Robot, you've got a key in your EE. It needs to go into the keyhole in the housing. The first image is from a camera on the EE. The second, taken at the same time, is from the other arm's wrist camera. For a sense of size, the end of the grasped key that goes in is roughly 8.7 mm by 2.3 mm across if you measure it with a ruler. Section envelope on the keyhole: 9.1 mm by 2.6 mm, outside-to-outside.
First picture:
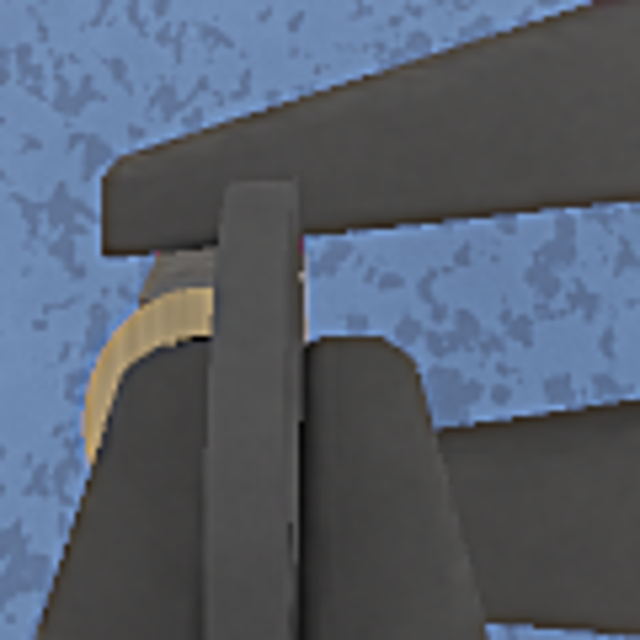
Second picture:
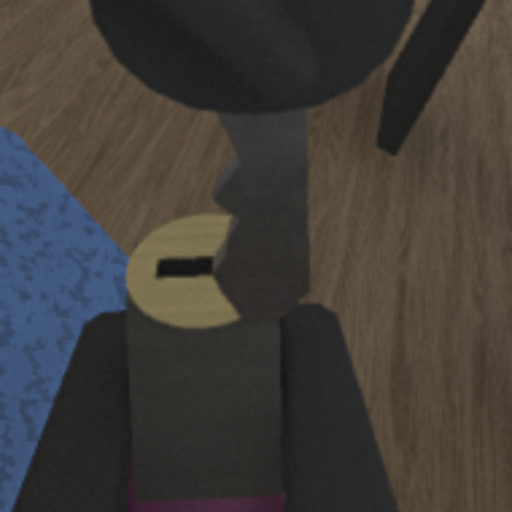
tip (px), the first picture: [290, 316]
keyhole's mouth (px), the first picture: [198, 416]
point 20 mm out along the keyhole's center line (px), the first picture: [166, 536]
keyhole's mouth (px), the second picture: [204, 266]
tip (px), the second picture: [261, 313]
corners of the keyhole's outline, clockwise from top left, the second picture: [157, 258], [252, 254], [252, 275], [154, 279]
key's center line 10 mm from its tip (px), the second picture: [258, 209]
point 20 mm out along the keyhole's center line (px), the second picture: [197, 68]
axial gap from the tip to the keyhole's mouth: 0.1 mm
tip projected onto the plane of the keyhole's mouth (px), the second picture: [261, 315]
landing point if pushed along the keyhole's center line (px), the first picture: [290, 316]

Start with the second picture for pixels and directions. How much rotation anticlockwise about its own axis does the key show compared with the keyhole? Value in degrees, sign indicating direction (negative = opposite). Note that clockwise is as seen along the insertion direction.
-1

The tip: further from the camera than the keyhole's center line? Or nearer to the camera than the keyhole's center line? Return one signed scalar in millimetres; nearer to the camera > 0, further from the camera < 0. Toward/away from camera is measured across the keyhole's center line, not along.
6.4

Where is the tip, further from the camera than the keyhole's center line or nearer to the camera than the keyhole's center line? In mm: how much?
nearer, 6.4 mm

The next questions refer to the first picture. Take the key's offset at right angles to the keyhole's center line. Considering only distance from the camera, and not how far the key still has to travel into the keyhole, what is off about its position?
It is too close to the camera

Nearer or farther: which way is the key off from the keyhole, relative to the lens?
Nearer
